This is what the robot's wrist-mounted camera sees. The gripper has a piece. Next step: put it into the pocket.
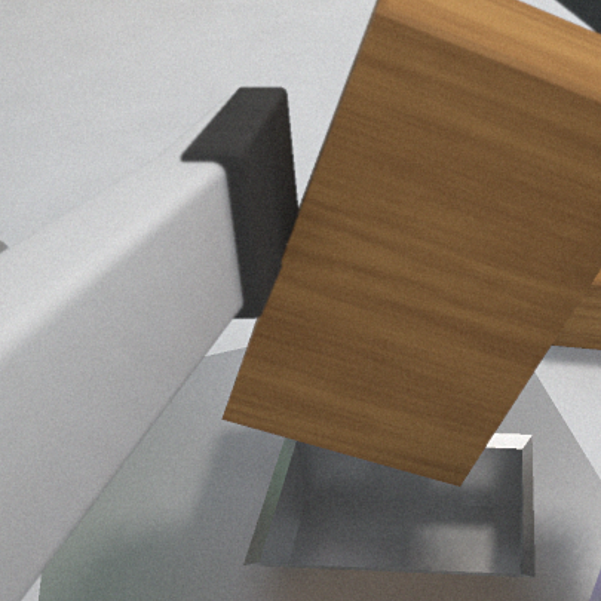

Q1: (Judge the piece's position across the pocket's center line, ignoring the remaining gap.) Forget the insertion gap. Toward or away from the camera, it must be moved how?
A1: Toward the camera
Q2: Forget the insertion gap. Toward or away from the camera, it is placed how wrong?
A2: Too far away from the camera
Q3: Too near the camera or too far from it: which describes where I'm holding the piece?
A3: Too far from it.
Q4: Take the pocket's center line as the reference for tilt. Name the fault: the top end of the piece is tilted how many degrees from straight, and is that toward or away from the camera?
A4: 7 degrees toward the camera
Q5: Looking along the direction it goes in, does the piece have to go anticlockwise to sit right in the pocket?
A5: No
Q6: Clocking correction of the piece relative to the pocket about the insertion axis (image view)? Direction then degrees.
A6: CW 3 deg
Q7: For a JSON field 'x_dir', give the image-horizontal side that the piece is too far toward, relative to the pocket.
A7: left
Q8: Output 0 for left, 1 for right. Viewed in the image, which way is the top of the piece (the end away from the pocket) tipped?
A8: 1
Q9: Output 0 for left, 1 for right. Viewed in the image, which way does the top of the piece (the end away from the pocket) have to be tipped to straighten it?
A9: 0
